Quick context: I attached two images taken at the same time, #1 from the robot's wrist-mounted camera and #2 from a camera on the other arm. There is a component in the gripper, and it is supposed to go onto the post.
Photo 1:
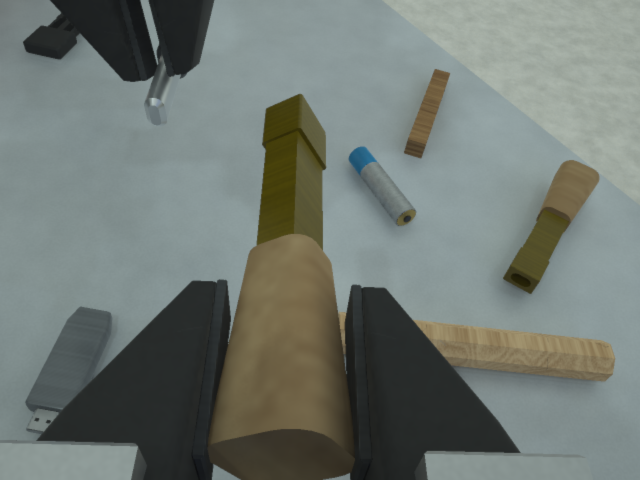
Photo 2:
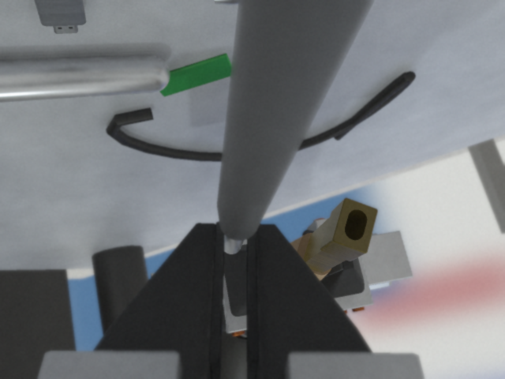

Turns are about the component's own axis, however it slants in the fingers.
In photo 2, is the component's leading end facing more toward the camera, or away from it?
toward

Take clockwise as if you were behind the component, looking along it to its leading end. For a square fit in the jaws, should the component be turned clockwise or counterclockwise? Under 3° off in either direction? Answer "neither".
clockwise

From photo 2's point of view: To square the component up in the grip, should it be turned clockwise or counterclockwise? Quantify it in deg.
30° counterclockwise

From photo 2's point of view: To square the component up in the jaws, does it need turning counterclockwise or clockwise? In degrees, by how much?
30° counterclockwise

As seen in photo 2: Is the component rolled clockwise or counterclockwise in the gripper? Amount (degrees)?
30° clockwise
